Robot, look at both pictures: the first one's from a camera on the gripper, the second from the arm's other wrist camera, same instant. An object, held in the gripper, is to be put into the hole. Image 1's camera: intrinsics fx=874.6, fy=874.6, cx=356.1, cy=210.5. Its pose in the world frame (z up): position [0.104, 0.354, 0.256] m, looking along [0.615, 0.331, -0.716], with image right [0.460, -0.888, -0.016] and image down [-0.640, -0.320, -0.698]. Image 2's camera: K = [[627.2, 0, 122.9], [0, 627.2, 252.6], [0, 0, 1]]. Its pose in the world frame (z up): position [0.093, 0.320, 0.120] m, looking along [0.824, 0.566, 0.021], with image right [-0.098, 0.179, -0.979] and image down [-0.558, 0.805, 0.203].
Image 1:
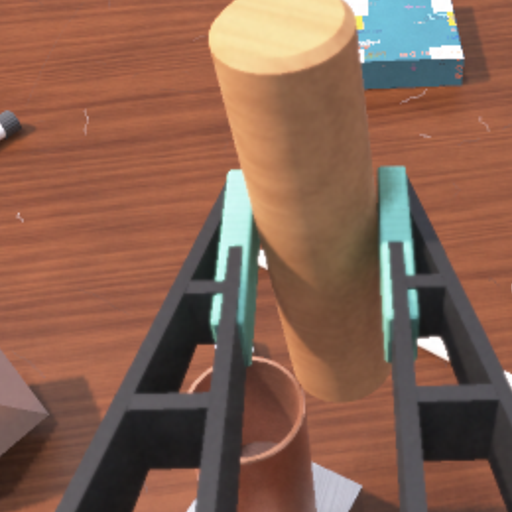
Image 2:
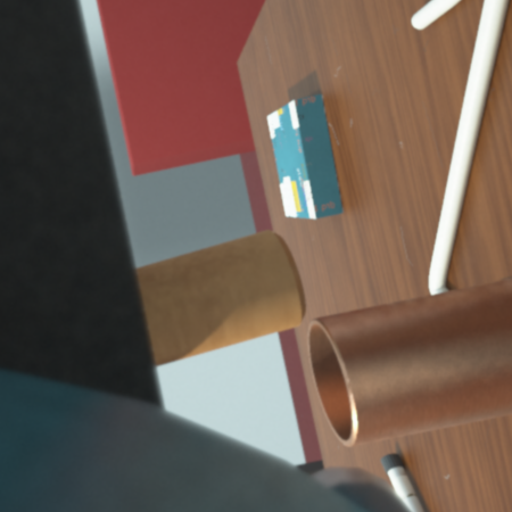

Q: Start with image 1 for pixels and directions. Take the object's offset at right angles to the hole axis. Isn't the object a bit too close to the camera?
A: No
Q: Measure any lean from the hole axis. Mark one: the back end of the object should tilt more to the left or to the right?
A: right
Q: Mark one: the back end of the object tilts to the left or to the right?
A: left
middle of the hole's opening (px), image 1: [243, 406]
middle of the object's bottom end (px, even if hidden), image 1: [343, 362]
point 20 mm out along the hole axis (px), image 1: [232, 355]
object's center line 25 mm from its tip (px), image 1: [331, 296]
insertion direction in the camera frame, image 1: [0.02, 0.70, 0.72]
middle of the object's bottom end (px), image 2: [289, 275]
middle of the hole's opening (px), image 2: [328, 381]
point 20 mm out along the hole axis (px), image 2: [239, 399]
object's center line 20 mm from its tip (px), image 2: [205, 299]
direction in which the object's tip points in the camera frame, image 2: [0.96, -0.28, -0.02]
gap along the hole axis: 2.1 mm
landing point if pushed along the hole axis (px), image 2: [298, 273]
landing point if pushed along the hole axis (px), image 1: [344, 368]
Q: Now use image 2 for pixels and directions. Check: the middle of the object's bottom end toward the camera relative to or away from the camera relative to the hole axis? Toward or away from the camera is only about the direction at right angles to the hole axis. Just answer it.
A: away
